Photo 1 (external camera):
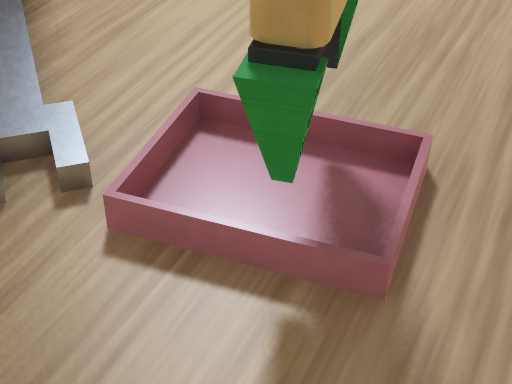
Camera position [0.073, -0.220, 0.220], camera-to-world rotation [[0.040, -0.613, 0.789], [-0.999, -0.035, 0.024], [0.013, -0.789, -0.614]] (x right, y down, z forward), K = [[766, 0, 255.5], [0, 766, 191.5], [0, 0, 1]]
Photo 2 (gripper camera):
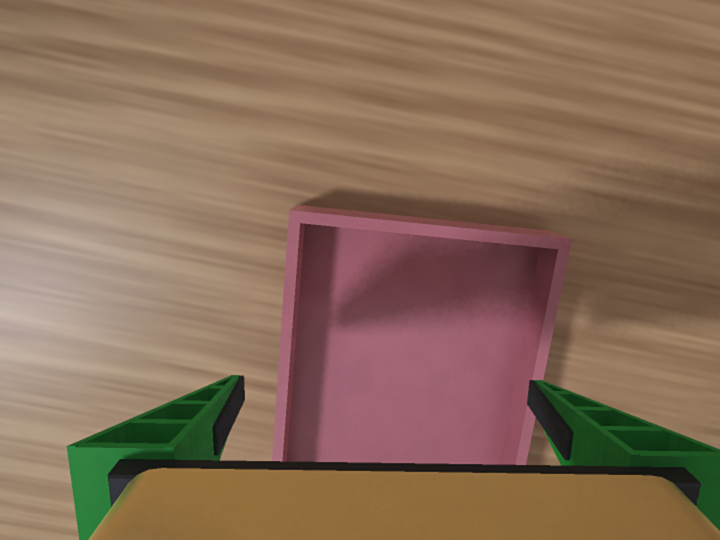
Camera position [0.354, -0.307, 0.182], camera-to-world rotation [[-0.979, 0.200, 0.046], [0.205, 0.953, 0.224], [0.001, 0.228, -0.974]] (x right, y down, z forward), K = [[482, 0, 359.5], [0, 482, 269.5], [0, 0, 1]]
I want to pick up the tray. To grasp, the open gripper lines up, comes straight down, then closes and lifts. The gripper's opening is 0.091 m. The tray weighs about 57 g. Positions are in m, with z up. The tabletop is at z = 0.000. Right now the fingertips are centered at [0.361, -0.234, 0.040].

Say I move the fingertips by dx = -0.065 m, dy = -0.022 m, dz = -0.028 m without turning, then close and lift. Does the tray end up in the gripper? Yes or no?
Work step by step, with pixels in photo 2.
Open fingertips: [422, 262] and [672, 266]
Their height above the table: 0.012 m
Way in: clear.
The fingers overlap it by 0.007 m from their tips.
Width at the pads: 0.004 m
Once gripped, the pads press on it head-on.
Weight: about 57 g
Center of mass: [405, 374], 0.069 m horizontally from the middle of where it's gripped
The pads can hold that.
Answer: Yes

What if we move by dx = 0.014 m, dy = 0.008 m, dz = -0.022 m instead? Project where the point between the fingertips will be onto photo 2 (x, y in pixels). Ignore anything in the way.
[351, 388]

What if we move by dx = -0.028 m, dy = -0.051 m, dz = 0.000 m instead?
[446, 215]
